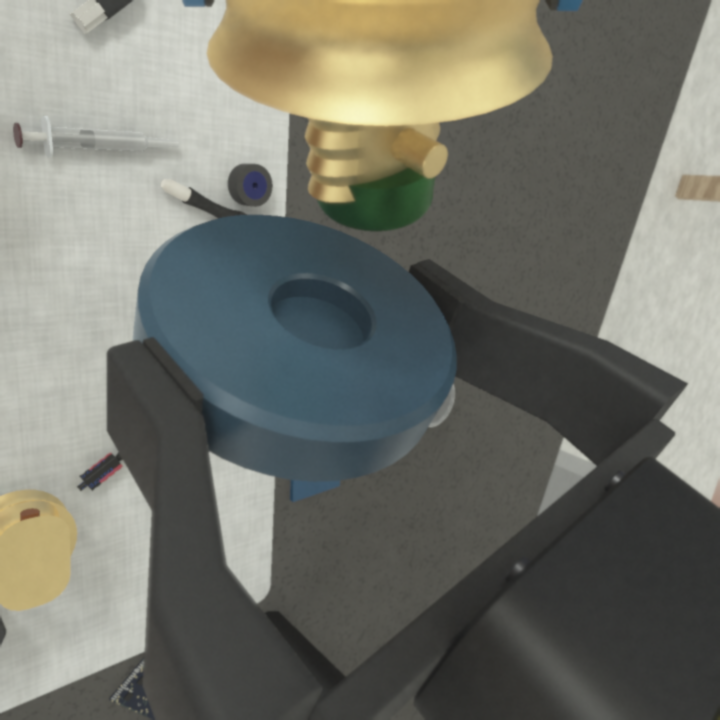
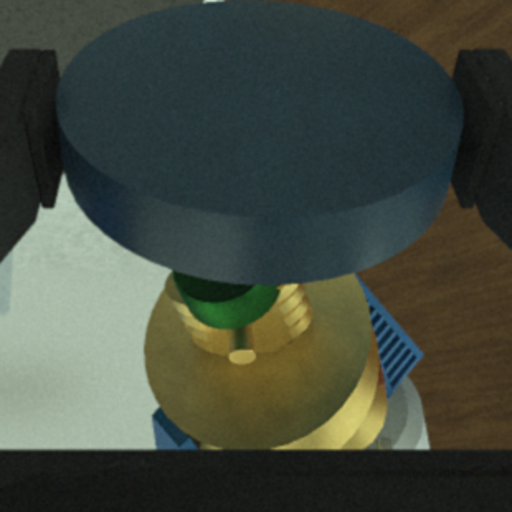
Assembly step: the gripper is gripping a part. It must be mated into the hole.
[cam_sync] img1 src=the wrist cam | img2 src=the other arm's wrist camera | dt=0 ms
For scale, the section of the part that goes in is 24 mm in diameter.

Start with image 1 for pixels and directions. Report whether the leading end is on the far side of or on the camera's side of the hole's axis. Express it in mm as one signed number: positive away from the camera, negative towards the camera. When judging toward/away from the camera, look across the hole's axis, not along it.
3.9

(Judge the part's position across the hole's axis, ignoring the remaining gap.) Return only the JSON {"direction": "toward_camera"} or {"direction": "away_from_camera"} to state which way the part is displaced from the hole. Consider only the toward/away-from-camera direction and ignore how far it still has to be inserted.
{"direction": "away_from_camera"}

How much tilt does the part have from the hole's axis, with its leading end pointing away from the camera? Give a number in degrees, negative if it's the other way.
7.7

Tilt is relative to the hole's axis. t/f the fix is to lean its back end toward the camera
false

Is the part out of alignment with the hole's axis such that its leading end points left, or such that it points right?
right

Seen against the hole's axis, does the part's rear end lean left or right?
left
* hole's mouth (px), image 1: [323, 309]
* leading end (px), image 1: [374, 198]
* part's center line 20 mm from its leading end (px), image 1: [377, 103]
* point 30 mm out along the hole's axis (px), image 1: [364, 198]
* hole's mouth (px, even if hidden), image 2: [243, 156]
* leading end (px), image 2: [221, 256]
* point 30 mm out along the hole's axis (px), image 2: [239, 263]
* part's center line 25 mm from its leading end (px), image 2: [247, 315]
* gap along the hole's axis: 28.8 mm
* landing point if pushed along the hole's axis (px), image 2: [223, 153]
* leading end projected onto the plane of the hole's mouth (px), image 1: [334, 302]

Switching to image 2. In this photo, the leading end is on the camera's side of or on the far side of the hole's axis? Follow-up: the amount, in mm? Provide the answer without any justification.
far side, 0.8 mm

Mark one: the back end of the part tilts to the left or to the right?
right
